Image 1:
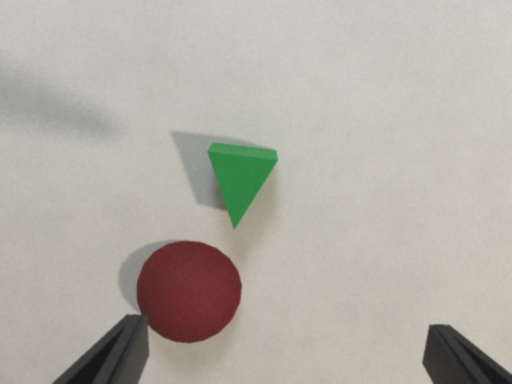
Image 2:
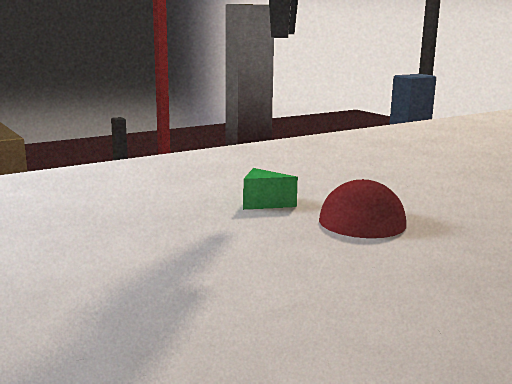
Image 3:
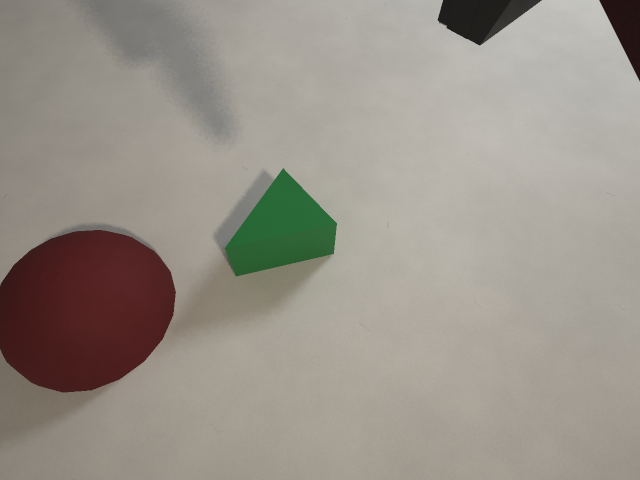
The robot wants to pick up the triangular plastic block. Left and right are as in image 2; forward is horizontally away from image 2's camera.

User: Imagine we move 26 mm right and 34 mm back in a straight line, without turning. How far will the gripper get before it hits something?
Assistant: All the way
